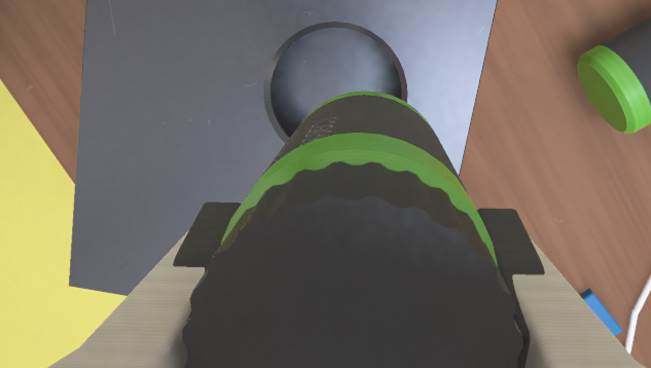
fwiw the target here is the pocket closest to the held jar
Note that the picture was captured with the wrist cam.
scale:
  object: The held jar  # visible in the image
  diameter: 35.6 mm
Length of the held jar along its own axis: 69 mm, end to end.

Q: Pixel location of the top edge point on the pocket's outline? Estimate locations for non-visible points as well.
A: [334, 27]
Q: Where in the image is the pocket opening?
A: [335, 95]
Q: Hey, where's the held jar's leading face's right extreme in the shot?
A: [433, 166]
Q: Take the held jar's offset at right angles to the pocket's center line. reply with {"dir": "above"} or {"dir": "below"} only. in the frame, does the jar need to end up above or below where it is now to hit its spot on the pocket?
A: {"dir": "above"}
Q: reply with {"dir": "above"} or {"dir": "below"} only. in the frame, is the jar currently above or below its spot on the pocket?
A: {"dir": "below"}
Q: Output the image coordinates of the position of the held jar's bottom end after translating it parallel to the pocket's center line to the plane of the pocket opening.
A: [367, 122]
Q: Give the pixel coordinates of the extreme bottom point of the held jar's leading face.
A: [365, 229]
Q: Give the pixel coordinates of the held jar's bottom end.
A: [365, 165]
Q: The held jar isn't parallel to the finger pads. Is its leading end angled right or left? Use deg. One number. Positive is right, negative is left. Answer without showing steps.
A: 1.3
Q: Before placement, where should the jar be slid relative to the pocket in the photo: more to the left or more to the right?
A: It should be slid more to the left.
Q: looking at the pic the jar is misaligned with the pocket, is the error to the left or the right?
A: to the right
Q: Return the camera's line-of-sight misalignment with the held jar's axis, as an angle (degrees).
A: 15.9
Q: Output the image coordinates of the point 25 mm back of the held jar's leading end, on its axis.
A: [362, 202]
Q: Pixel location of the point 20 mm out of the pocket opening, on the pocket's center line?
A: [330, 105]
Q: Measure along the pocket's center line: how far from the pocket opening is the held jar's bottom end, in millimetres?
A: Can't tell exactly from nearly end-on: about 46 to 64 mm. A look from the side would settle it.
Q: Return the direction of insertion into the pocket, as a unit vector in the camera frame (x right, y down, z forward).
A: [0.03, -0.19, 0.98]
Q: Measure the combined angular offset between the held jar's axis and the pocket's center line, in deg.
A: 0.4
